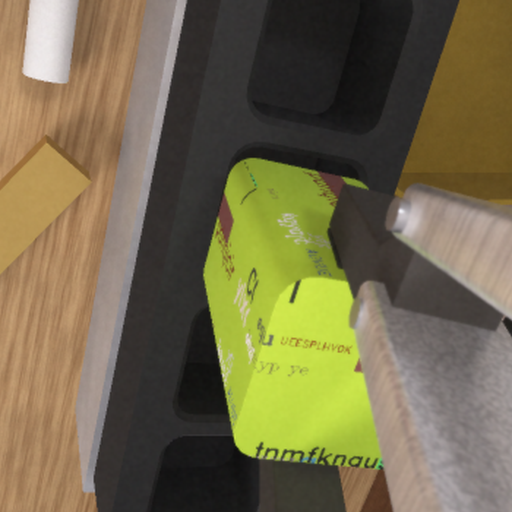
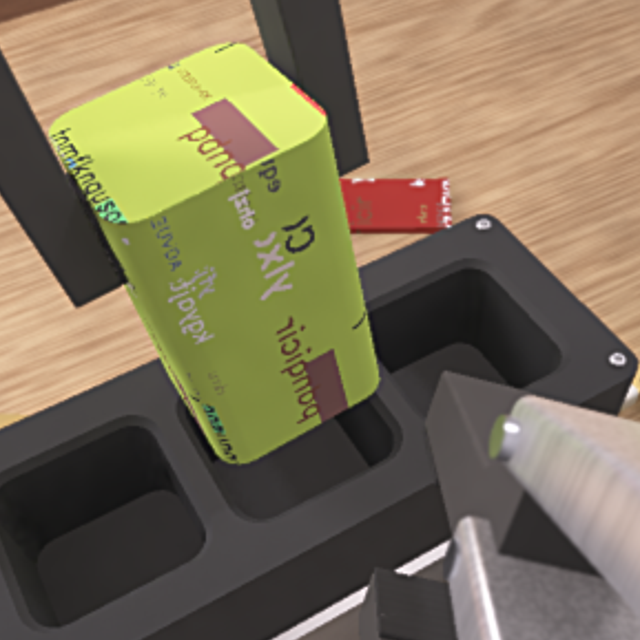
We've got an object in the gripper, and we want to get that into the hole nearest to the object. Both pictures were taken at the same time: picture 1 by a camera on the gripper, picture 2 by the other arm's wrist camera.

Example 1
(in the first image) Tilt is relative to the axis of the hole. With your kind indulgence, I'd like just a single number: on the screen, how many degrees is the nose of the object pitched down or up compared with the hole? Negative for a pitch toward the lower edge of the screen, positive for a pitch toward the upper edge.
+2.6°
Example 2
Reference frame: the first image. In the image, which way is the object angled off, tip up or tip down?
Tip up
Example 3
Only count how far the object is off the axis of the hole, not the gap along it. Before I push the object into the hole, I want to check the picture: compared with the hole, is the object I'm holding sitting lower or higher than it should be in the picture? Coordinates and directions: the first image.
higher
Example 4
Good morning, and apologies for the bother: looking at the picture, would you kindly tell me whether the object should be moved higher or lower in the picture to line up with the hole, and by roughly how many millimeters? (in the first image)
Lower, by 1 mm
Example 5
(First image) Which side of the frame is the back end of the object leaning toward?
Left
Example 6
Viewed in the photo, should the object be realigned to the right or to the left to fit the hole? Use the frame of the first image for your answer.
Right
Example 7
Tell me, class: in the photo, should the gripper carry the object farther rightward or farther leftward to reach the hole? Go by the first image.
It should carry it farther rightward.
